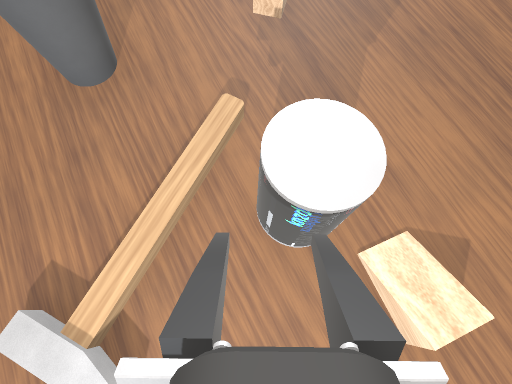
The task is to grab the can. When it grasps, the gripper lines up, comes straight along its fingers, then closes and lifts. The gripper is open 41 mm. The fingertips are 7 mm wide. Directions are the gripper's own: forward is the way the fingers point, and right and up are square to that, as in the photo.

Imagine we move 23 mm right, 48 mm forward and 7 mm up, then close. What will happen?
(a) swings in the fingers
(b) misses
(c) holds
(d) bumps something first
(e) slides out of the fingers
d

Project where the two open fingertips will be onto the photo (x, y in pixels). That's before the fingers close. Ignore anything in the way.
[272, 181] and [338, 182]

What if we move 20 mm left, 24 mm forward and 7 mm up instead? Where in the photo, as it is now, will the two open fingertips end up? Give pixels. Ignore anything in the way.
[195, 199] and [269, 200]

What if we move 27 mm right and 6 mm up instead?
[284, 228] and [367, 230]

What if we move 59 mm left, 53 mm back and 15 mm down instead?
[59, 355] and [170, 357]

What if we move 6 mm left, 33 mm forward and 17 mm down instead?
[223, 226] and [289, 227]
